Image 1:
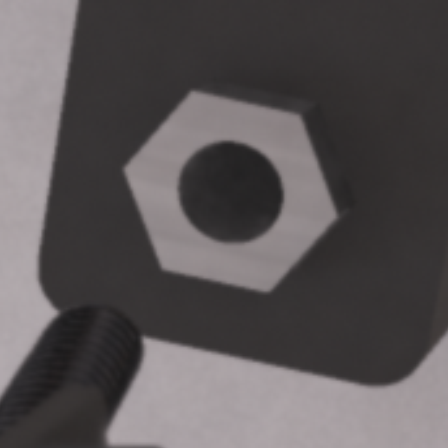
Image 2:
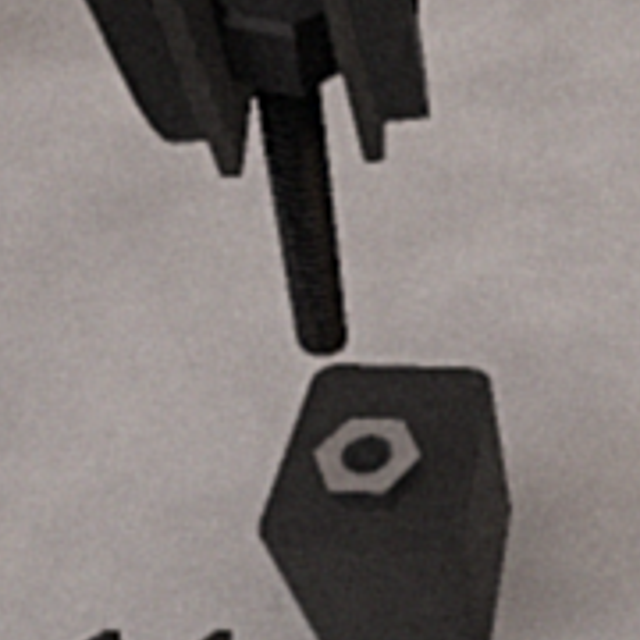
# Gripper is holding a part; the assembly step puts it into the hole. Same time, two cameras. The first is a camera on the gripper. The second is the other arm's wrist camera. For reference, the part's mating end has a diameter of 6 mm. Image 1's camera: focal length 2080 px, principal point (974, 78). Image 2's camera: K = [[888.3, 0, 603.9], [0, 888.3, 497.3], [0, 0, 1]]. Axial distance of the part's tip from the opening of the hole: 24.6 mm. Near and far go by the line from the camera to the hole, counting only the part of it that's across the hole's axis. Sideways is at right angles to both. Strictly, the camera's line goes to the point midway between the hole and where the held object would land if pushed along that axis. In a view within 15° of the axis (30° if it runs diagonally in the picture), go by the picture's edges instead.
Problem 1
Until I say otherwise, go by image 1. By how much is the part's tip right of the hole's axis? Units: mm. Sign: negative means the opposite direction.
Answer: +0.3
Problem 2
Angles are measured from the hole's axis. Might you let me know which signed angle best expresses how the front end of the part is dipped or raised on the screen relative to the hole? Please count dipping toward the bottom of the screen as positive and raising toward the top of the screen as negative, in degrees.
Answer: -6°
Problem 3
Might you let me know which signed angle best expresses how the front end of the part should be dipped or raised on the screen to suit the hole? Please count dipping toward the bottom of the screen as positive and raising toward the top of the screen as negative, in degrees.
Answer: +6°
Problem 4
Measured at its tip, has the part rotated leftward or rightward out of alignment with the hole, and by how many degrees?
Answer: Leftward, 9°
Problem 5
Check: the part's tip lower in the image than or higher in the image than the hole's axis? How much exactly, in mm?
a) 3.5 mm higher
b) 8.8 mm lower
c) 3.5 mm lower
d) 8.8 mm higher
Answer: c
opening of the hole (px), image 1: (230, 192)
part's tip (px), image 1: (93, 347)
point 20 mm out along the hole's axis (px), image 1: (115, 268)
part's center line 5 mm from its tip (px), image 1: (73, 382)
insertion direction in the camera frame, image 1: [0.00, -0.18, 0.98]
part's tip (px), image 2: (322, 340)
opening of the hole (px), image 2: (367, 454)
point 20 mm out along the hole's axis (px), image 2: (330, 349)
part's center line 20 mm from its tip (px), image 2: (303, 201)
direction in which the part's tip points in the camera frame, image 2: [-0.17, 0.54, 0.83]
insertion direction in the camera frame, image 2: [0.01, 0.61, 0.79]
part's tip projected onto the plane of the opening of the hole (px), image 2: (369, 472)
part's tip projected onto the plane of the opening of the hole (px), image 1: (238, 241)
